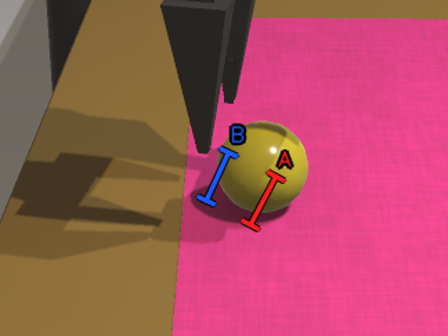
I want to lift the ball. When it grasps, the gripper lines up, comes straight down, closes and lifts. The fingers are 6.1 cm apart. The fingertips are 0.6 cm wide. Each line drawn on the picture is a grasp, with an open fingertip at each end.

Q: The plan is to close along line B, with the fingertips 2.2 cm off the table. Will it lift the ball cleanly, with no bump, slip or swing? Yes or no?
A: No
